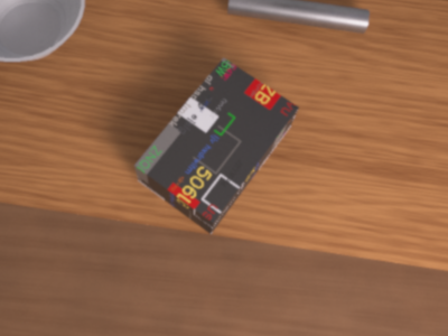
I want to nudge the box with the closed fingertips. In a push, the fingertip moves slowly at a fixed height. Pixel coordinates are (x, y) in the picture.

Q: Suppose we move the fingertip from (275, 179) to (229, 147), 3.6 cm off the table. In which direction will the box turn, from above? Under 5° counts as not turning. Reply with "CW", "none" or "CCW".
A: none

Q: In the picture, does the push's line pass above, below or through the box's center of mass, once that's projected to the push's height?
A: Through it

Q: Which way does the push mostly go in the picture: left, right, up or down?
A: left
